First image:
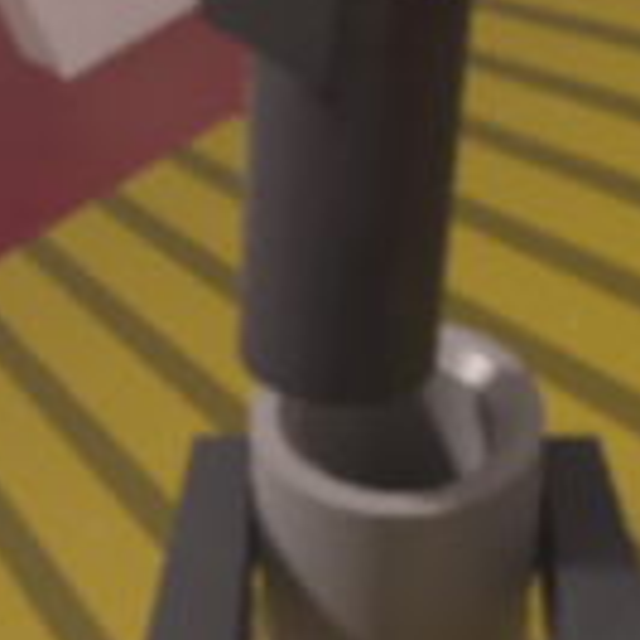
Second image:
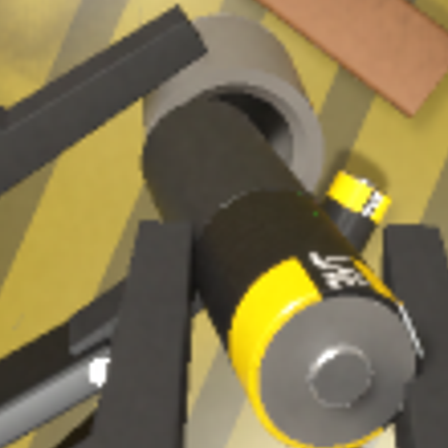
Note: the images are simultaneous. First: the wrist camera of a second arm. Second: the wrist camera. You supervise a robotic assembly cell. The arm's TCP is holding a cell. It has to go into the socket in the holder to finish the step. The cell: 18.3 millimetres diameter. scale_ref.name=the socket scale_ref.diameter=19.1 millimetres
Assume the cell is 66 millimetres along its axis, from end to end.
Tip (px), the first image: (337, 355)
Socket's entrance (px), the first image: (397, 408)
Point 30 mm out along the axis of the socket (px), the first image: (399, 134)
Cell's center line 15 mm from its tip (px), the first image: (347, 204)
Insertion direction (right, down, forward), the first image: [0.01, 0.85, 0.52]
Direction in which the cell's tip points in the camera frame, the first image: [-0.06, 0.92, 0.40]
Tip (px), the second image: (201, 157)
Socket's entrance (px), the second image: (234, 154)
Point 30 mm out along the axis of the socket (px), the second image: (252, 233)
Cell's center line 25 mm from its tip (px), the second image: (241, 221)
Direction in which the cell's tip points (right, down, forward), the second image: [-0.24, -0.21, 0.95]
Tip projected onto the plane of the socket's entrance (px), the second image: (198, 137)
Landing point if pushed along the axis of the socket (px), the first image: (338, 430)

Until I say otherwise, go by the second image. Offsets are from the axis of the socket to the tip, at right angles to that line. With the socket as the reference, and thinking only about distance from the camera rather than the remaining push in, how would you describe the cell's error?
Closer to the camera than the target

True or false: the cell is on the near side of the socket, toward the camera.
True

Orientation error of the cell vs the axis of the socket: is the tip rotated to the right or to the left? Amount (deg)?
9° left

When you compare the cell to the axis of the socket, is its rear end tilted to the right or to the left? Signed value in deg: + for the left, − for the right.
-9

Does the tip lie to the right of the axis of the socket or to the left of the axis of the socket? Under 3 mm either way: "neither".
Left

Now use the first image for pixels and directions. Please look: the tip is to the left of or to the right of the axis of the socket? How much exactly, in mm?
5.6 mm left
